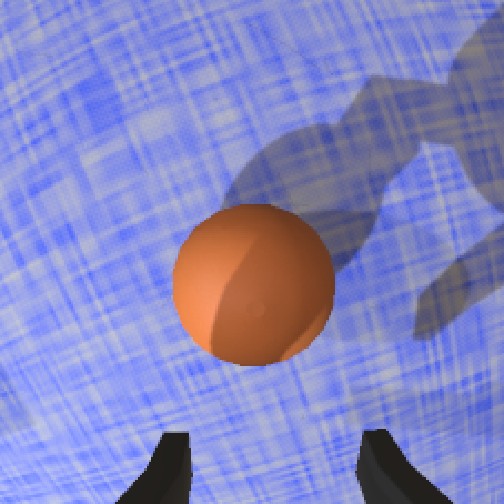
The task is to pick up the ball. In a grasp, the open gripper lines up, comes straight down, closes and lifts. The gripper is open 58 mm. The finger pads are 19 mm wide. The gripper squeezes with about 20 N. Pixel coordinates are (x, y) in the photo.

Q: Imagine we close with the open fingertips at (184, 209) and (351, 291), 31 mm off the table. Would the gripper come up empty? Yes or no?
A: No
